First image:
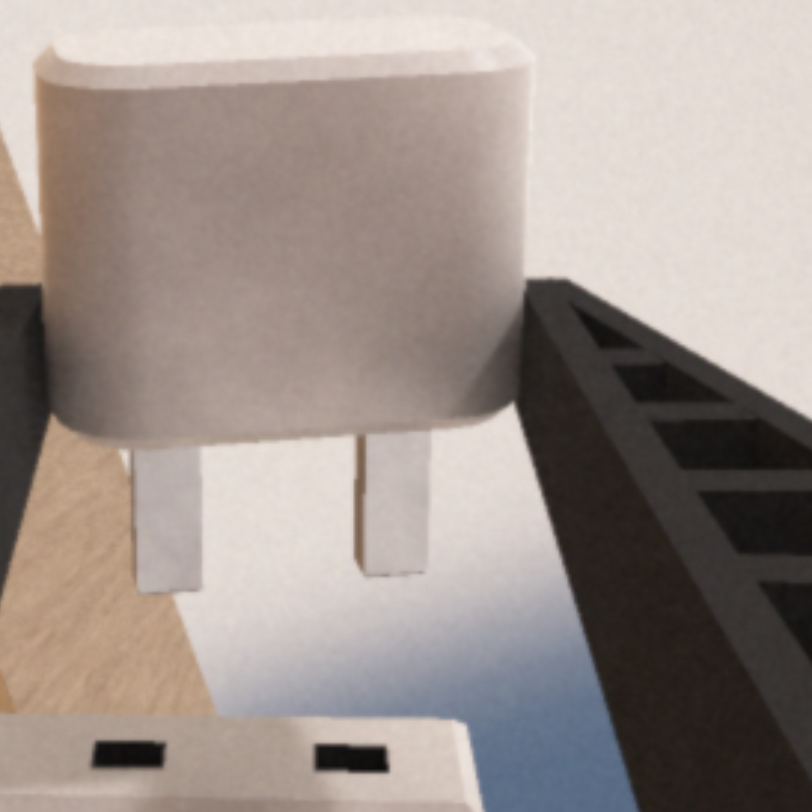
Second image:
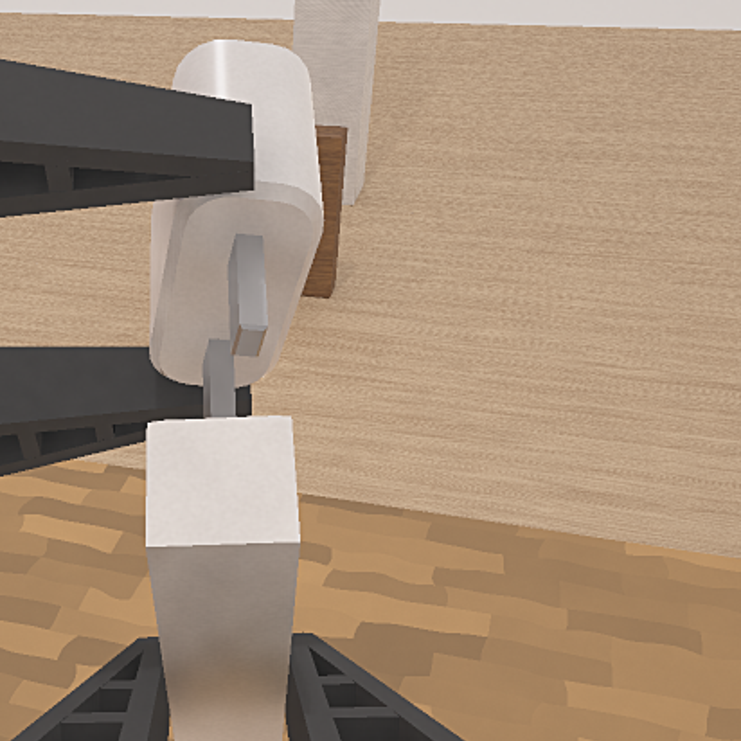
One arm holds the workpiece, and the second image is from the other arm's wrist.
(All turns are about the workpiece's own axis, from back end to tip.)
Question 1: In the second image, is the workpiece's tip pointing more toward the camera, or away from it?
Toward
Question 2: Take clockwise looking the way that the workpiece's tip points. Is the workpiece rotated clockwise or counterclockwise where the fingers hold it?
Counterclockwise
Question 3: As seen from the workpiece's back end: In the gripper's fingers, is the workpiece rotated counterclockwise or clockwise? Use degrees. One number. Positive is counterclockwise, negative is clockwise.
12
